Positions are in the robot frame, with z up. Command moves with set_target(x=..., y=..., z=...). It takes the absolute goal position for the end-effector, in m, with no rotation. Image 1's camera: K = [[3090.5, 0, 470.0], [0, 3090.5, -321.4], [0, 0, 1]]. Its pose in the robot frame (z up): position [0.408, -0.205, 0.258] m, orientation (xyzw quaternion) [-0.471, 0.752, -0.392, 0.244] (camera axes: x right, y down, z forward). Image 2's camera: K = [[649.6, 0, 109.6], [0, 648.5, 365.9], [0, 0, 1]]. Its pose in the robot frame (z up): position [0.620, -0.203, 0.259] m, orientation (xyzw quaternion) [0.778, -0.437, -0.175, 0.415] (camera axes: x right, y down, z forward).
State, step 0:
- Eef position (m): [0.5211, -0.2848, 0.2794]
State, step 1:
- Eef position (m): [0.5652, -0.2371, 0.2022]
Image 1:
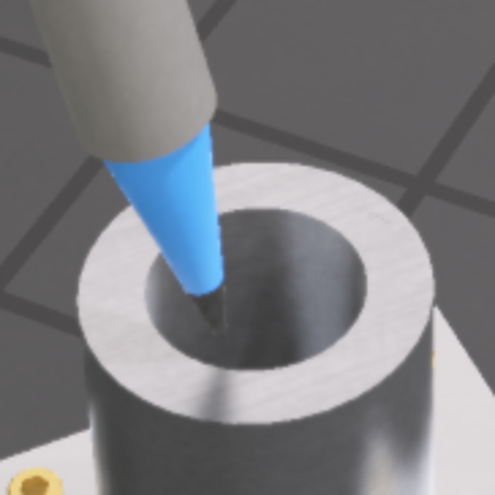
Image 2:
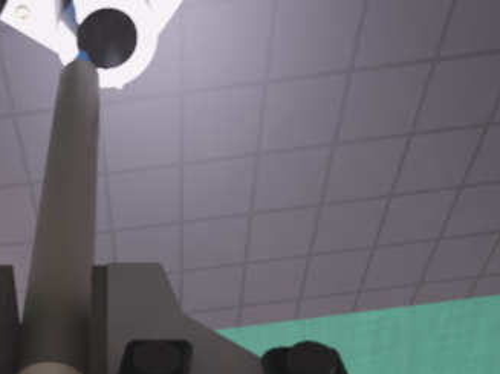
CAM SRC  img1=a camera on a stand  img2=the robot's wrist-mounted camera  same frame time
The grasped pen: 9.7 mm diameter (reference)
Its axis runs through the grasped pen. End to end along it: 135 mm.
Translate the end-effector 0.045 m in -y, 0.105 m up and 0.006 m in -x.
set_target(x=0.5592, y=-0.2821, z=0.3072)
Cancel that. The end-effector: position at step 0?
[0.5211, -0.2848, 0.2794]
